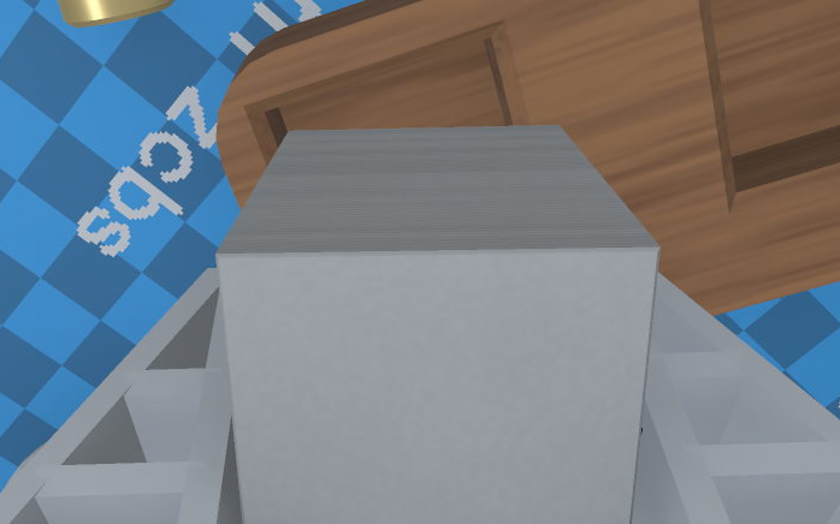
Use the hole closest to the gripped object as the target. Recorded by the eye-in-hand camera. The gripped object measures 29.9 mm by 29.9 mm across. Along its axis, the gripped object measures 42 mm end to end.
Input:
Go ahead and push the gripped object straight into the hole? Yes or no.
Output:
No. Swing the gripped object's back end 2° to the right and 5° further from the camera, pivoting on its leading end. Twist it 16° anticlockwise, as seen from its back end. Move the gripped object 1.1 mm nearer to the camera. Then push it straight in.
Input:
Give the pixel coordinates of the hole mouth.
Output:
[410, 187]
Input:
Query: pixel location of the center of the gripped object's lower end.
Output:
[423, 254]
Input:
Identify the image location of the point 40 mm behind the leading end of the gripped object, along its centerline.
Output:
[434, 428]
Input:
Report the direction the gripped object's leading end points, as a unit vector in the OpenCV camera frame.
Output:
[0.04, -0.39, 0.92]
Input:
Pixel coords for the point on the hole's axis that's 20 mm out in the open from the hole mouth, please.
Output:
[420, 244]
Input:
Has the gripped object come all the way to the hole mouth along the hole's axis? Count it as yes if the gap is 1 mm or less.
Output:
No
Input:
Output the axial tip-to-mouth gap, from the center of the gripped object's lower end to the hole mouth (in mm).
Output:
20.6 mm
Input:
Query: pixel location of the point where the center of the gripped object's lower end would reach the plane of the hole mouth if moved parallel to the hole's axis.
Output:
[412, 195]
